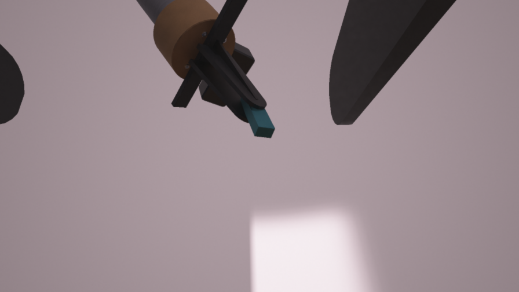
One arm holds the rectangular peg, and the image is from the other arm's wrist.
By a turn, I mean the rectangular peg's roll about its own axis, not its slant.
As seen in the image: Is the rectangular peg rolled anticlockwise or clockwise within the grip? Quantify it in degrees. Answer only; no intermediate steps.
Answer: anticlockwise, 14°
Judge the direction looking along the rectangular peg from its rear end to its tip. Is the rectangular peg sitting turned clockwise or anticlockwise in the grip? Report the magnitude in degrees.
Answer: clockwise, 14°
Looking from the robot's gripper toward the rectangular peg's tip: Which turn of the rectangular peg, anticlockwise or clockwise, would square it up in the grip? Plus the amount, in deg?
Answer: anticlockwise, 14°
